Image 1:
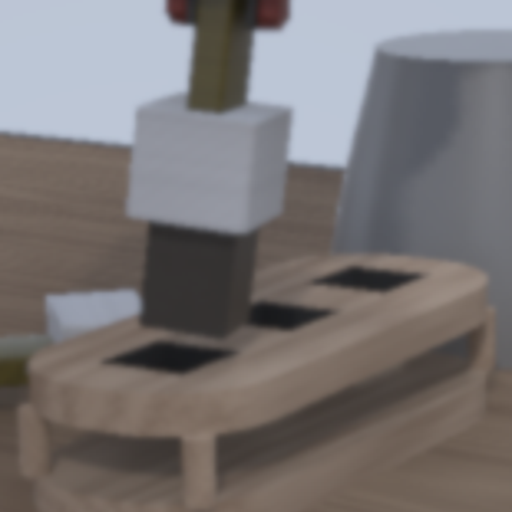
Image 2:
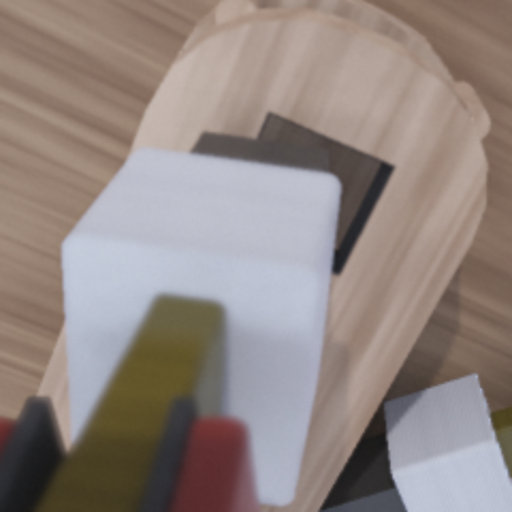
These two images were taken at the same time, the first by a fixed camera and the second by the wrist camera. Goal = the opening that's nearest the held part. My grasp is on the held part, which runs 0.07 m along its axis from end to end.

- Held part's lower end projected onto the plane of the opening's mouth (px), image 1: (195, 362)
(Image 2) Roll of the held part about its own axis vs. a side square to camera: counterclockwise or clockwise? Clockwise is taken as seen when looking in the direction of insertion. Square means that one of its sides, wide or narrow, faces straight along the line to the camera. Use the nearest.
Counterclockwise
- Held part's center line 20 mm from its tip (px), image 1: (207, 199)
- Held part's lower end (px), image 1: (194, 325)
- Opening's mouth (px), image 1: (169, 357)
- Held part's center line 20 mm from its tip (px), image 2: (226, 286)
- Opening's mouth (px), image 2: (305, 197)
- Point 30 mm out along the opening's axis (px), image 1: (164, 170)
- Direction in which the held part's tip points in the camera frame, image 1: [-0.10, 0.95, 0.29]
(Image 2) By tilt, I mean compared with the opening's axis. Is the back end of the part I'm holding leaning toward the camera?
No.
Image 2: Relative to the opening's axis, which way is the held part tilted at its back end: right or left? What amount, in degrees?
7 degrees left
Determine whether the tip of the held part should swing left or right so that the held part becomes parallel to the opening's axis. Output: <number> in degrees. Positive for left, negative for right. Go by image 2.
7
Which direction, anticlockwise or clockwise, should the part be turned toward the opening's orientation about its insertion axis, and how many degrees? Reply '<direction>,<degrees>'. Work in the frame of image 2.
clockwise,18
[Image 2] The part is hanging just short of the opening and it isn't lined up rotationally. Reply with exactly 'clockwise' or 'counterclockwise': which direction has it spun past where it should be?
counterclockwise
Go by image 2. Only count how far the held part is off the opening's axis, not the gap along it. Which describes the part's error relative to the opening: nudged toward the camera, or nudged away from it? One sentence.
It's nudged toward the camera.
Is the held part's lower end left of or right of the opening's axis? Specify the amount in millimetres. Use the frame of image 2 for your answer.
4.9 mm left
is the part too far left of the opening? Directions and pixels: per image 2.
yes
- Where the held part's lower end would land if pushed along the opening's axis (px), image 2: (266, 174)
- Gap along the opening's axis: 6.0 mm
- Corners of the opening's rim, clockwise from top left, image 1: (99, 362), (157, 340), (239, 352), (182, 375)
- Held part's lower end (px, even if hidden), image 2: (263, 194)
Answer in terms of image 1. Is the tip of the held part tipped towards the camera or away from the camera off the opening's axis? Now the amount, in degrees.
1 degree towards
